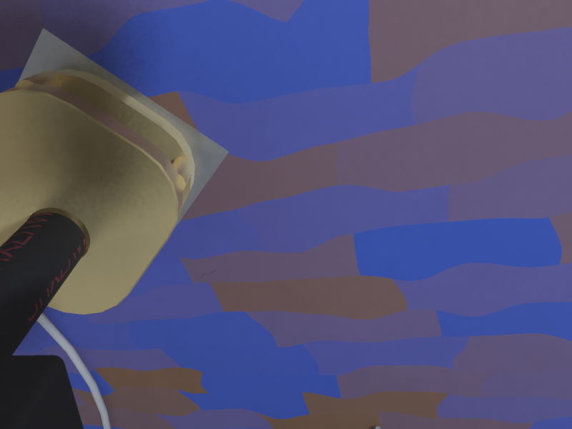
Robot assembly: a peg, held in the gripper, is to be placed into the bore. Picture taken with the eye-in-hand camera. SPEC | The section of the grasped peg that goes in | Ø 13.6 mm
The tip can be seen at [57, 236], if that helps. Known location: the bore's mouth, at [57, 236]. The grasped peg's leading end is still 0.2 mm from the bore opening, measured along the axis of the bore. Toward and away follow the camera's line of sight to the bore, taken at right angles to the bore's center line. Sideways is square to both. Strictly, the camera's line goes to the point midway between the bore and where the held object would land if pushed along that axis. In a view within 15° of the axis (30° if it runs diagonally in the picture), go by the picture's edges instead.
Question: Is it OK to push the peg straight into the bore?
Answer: Yes. It's lined up and straight, so guide it straight in.
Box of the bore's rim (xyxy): [24, 207, 90, 262]
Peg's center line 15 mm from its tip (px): [24, 274]
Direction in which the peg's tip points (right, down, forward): [-0.01, -0.46, 0.89]
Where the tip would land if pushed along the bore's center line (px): [57, 236]
